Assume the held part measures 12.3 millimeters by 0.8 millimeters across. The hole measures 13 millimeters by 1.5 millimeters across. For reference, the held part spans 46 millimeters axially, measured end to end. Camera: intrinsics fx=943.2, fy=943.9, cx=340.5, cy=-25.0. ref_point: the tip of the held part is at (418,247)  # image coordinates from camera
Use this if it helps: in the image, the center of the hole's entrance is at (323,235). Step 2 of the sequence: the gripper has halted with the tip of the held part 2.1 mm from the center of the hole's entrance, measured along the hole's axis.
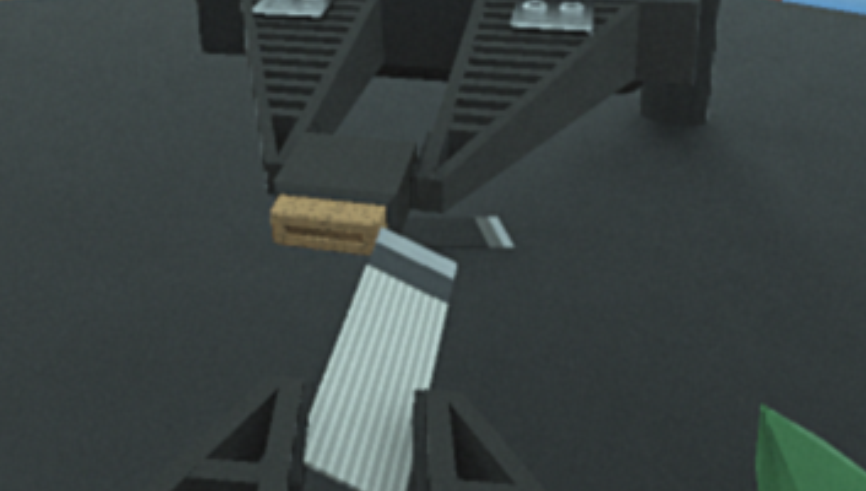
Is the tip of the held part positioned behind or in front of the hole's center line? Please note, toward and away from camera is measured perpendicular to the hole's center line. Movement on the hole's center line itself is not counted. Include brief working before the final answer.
Tip at (418,247), hole at (323,235)
Gap along the axis ≈ 2.1 mm
Pushed straight in, it lands at (420,239)
Its miss has a component of 36.3 px toward the viewer
Scale that way ≈ 5.29 px/mm
Offset = 36.3 / 5.29 = 6.9 mm
Answer: In front

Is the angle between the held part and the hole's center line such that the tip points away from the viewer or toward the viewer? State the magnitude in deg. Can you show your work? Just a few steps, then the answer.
If it were straight, the held part would be seen about 37° from end-on
It's seen about 33° from end-on
Its rear end leans 37 - 33 = 4° toward the viewer, so its tip points away from the viewer
Answer: Away, 4°

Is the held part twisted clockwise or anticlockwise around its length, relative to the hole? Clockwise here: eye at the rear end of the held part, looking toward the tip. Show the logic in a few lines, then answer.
Across its tip, its midline runs from (380,229) to (455,265)
Matched to the hole, that would run from (377,243) to (459,251)
So it's rolled about 24° clockwise
Answer: Clockwise

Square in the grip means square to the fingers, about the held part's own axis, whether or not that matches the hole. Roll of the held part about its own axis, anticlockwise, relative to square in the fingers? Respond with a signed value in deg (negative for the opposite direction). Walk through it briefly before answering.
Across its tip, its midline runs from (380,229) to (455,265)
Square in the fingers, that would run from (378,240) to (459,254)
So it's rolled about 19° clockwise
Answer: -19

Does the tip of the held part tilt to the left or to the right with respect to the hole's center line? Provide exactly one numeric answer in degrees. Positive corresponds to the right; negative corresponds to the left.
-1

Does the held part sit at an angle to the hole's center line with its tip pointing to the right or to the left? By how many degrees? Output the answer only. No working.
Left, 1°

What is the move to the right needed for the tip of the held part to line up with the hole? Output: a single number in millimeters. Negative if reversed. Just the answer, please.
-13.9
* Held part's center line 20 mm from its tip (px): (393,330)
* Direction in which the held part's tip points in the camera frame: [0.24, -0.27, 0.93]
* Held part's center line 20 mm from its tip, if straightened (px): (388,338)
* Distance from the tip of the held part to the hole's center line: 15.5 mm
